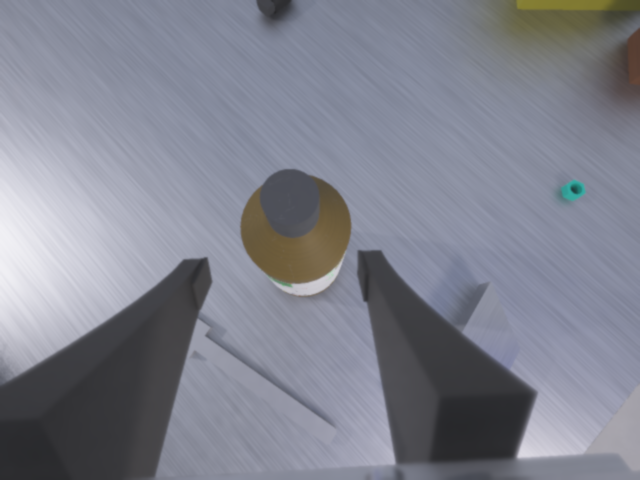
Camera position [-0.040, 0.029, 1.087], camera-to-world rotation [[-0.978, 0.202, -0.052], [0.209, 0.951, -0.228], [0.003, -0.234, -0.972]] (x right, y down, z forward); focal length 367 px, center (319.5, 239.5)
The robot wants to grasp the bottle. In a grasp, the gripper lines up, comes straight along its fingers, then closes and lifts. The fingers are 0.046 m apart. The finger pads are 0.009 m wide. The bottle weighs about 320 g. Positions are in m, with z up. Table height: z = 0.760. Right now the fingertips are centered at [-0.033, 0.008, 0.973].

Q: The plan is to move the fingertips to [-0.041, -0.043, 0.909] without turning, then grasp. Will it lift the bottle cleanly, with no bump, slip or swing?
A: Yes

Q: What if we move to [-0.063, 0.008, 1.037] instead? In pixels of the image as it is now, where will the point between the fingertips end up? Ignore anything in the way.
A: [444, 152]

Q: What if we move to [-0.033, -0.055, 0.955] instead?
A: [258, 121]
